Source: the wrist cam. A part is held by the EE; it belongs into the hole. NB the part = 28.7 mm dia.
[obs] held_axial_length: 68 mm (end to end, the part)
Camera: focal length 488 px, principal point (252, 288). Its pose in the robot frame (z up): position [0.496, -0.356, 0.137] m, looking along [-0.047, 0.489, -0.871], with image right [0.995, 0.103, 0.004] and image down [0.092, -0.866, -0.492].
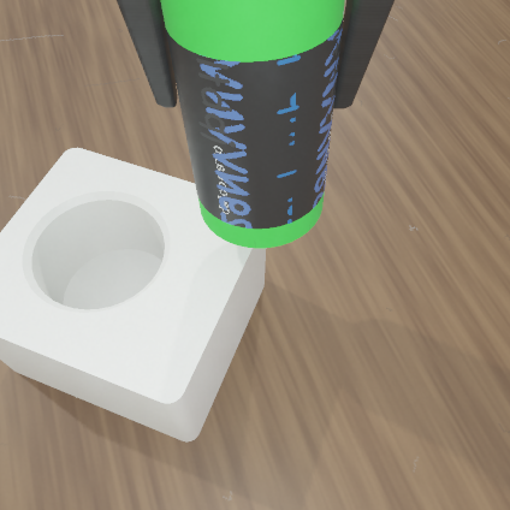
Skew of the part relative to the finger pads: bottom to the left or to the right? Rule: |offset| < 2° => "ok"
Right
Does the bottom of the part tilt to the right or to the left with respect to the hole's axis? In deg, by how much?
Right, 1°
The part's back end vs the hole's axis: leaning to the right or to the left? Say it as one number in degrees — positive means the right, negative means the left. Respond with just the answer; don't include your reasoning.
-1
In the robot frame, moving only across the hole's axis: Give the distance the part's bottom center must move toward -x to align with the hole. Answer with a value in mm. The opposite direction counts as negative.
39.8
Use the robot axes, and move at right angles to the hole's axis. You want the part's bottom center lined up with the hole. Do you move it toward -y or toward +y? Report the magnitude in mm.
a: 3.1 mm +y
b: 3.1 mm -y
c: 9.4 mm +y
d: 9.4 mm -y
d
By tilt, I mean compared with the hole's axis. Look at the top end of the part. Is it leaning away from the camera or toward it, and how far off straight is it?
Away from the camera, 5 degrees
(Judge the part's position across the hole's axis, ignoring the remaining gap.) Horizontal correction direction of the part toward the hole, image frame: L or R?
L
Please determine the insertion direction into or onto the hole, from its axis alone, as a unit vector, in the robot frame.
[0.00, 0.00, -1.00]
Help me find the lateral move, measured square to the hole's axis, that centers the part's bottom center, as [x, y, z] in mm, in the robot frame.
[-39.8, -9.4, 0.0]
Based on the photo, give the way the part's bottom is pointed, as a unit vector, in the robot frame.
[0.06, -0.08, -1.00]
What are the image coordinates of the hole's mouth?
(97, 247)
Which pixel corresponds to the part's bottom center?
(261, 206)
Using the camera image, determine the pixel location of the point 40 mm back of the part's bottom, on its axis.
(254, 39)
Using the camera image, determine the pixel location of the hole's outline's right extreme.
(162, 234)
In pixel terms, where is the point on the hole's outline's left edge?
(29, 260)
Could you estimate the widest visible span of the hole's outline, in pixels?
137 px
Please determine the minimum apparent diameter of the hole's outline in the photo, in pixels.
106 px
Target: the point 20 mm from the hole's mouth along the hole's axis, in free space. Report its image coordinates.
(71, 194)
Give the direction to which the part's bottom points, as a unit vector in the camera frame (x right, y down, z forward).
[0.04, 0.56, 0.83]
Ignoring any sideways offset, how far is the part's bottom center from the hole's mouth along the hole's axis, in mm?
9.6 mm
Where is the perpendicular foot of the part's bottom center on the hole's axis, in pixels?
(85, 223)
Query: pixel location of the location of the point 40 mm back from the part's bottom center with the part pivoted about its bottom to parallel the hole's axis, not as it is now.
(266, 51)
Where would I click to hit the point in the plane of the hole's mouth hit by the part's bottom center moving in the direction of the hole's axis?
(260, 230)
